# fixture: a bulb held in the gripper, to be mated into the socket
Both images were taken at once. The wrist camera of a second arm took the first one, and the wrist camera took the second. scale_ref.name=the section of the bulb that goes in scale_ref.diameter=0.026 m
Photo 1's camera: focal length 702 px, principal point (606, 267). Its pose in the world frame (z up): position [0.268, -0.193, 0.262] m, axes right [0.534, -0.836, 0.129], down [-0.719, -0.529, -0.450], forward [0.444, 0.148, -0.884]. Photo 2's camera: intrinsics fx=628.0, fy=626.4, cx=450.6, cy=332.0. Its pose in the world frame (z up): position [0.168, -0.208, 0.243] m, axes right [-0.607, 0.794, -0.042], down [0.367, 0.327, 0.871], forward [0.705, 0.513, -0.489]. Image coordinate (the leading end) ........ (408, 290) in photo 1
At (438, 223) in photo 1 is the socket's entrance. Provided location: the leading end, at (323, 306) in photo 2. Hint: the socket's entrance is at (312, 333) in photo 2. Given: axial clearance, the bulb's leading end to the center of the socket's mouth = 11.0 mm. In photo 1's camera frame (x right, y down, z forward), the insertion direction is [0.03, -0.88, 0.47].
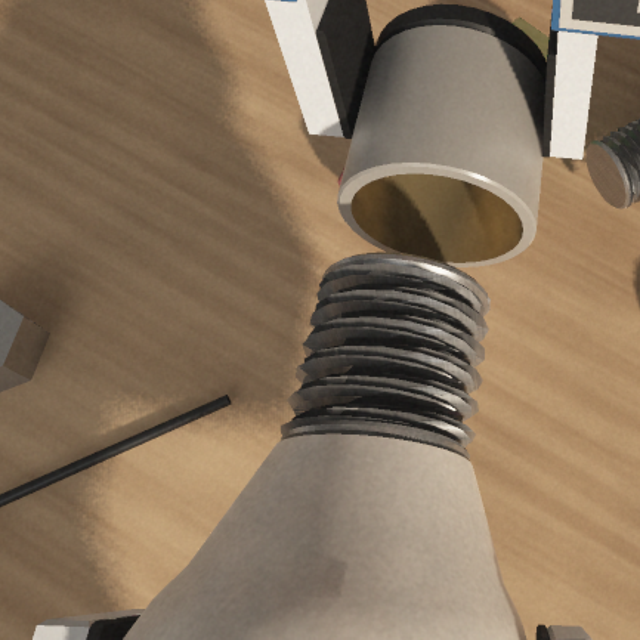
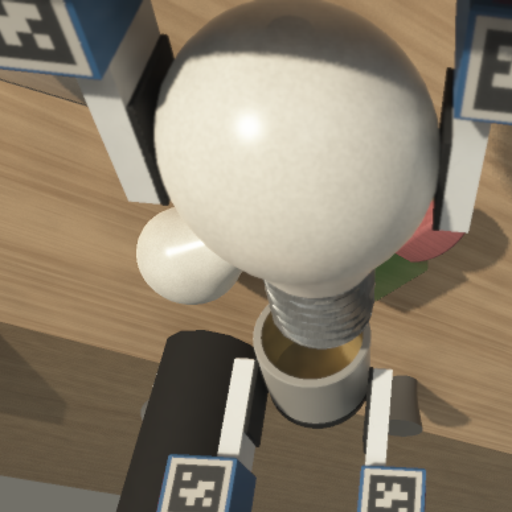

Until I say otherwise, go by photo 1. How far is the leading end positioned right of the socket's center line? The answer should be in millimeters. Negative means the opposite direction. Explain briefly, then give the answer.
Leading end at (408, 290), socket at (438, 223)
Gap along the axis ≈ 11.0 mm
Pushed straight in, it lands at (419, 229)
Its miss has a component of 17.5 px left
Scale that way ≈ 6.44 px/mm
Offset = 17.5 / 6.44 = 2.7 mm
=> -2.7
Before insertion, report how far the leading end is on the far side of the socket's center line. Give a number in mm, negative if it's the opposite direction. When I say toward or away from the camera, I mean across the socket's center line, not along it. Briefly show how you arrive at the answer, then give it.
Photo 1: leading end at (408, 290), socket at (438, 223)
Photo 2: leading end at (323, 306), socket at (312, 333)
Let g be the gap along the axis, d the offset away from photo 1's camera, and s the offset to the right in photo 1
s ≈ -2.7 mm
In photo 1 it looks 11.0 mm out along the axis: 0.87 g + 0.5 d + 0.01 s = 11.0
In photo 2 it looks 6.6 mm out along the axis: 0.48 g + 0.79 d + 0.39 s = 6.6
Solving: g = 10.9 mm, d = 3.1 mm
=> 3.1
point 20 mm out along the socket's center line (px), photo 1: (418, 340)
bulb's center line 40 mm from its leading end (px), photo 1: (355, 571)
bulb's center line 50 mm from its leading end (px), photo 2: (307, 171)
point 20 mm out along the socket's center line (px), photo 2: (306, 294)
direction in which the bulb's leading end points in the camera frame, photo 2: [-0.12, 0.46, 0.88]
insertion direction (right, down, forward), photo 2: [-0.12, 0.47, 0.87]
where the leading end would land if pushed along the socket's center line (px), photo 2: (326, 326)
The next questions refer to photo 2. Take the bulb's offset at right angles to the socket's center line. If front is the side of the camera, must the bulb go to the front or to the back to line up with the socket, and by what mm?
To the front, 1.6 mm.
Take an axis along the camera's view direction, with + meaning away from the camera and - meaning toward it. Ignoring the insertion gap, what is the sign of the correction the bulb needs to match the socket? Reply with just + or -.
-
